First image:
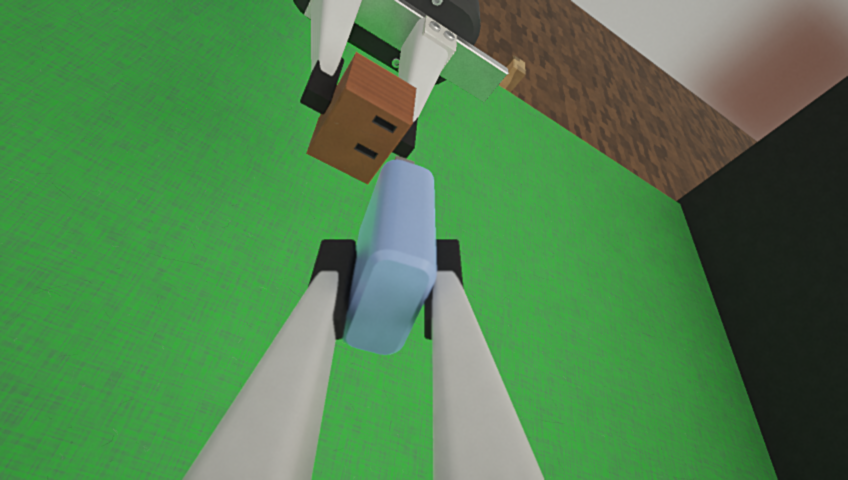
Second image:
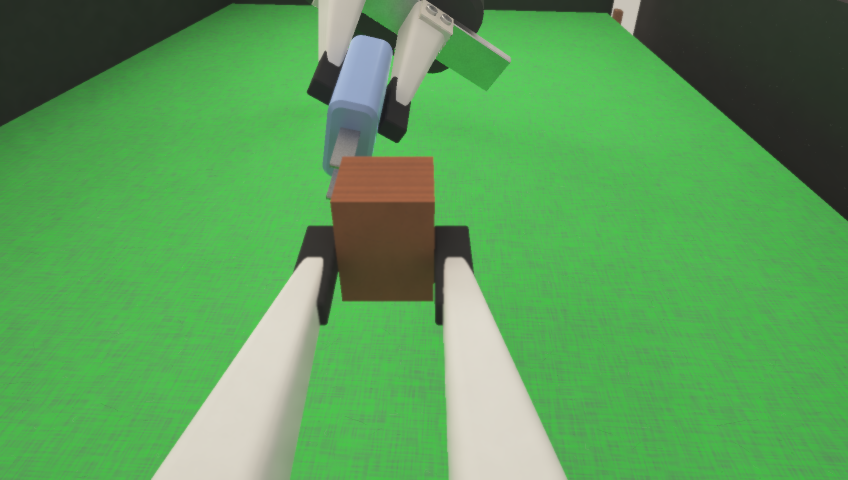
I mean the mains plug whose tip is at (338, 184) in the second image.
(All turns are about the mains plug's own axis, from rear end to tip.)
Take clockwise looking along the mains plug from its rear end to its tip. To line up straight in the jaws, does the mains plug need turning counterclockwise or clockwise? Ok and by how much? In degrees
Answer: 20° counterclockwise

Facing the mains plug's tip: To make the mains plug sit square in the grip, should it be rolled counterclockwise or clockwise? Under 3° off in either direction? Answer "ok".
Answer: clockwise

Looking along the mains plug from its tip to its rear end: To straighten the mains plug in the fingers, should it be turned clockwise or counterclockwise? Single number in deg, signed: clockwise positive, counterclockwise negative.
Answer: +20
